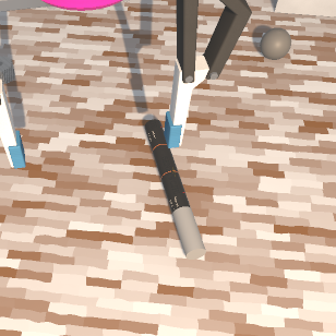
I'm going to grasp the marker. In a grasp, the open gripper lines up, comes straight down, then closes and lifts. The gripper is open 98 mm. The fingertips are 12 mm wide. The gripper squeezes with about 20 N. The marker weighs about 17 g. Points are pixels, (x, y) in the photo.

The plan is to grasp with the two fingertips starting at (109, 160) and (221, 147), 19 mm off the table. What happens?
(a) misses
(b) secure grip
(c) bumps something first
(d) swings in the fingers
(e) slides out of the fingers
a
